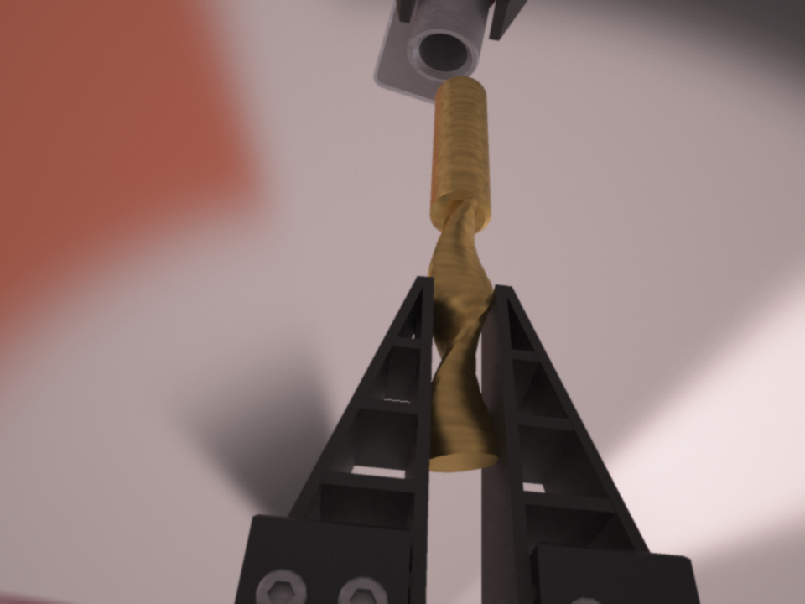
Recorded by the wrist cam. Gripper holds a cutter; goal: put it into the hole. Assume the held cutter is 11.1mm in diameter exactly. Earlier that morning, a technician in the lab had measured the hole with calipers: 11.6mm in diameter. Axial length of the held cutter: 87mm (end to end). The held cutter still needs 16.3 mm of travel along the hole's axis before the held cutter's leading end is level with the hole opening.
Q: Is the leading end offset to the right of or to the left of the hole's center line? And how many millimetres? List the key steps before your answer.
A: Leading end at [460, 96], hole at [442, 57]
Gap along the axis ≈ 16.3 mm
Pushed straight in, it lands at [472, 41]
Its miss has a component of 26.1 px right
Scale that way ≈ 4.34 px/mm
Offset = 26.1 / 4.34 = 6.0 mm
Answer: Right, 6.0 mm
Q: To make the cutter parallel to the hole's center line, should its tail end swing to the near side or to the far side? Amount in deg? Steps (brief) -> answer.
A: If it were straight, the cutter would be seen about 48° from end-on
It's seen about 32° from end-on
Its tail end leans 48 - 32 = 16° to the near side, so its leading end points to the far side
Answer: Far side, 16°
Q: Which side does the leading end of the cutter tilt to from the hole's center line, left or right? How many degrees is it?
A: Left, 6°
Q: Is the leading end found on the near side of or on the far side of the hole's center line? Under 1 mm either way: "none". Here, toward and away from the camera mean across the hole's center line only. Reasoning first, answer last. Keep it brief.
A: Leading end at [460, 96], hole at [442, 57]
Gap along the axis ≈ 16.3 mm
Pushed straight in, it lands at [472, 41]
Its miss has a component of 21.7 px to the near side
Scale that way ≈ 3.33 px/mm
Offset = 21.7 / 3.33 = 6.5 mm
Answer: Near side
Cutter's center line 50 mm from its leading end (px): [460, 262]
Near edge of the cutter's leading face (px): [464, 78]
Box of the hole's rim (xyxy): [417, 37, 466, 75]
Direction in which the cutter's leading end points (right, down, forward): [0.06, -0.76, 0.65]
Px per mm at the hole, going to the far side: 3.2
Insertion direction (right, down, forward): [0.19, -0.88, 0.42]
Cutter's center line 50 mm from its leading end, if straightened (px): [418, 301]
